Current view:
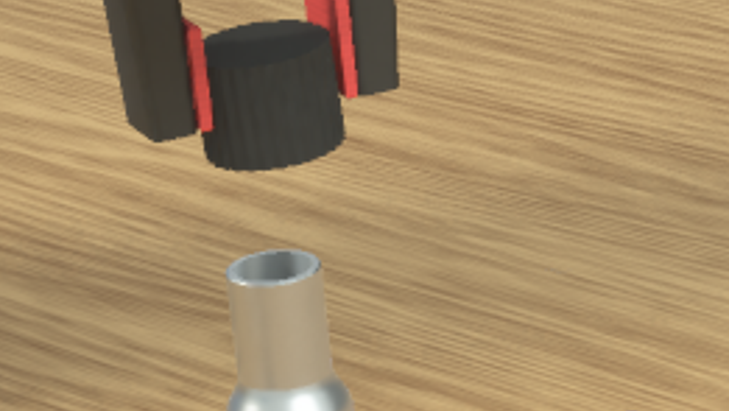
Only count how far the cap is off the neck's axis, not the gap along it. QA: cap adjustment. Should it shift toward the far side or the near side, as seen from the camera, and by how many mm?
Far side, 4.4 mm

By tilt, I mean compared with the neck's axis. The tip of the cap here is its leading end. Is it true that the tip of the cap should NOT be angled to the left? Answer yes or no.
no

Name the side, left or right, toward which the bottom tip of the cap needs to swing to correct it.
left

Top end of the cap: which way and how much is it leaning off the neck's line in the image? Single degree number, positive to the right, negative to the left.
-3°

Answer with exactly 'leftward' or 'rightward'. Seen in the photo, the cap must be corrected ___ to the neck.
leftward

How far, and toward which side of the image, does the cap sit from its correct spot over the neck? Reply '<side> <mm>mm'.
right 2.4mm

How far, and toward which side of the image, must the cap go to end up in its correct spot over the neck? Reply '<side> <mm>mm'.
left 2.4mm
